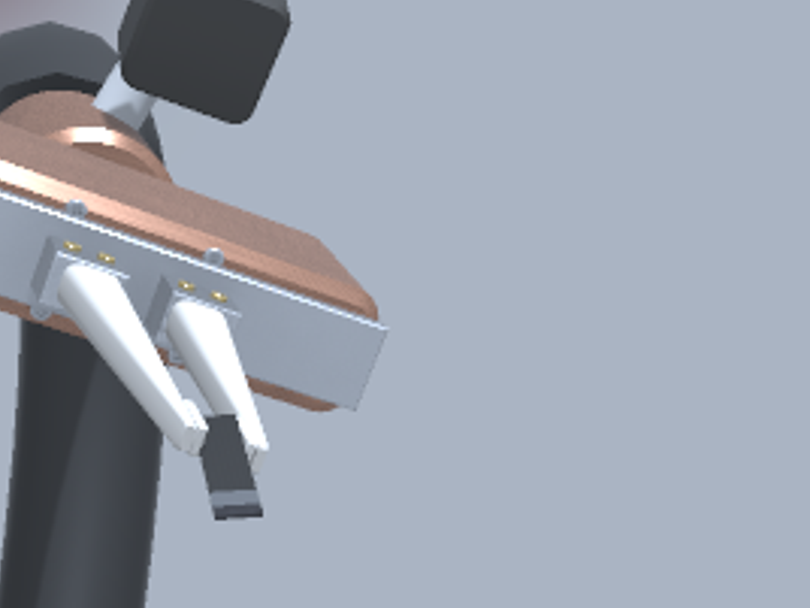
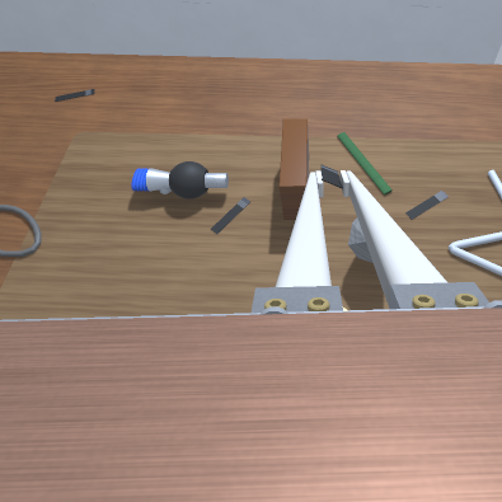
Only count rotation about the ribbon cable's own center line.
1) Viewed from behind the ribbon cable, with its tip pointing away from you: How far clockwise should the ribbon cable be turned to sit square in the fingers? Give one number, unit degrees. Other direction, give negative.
-24
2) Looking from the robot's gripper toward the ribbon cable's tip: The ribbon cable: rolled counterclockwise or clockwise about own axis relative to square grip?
Clockwise
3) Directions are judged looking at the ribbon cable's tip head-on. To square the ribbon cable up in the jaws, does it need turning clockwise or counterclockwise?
Clockwise
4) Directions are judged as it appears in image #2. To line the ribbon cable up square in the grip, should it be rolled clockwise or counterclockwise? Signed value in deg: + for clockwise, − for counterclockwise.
-24
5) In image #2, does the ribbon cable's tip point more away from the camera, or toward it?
Away
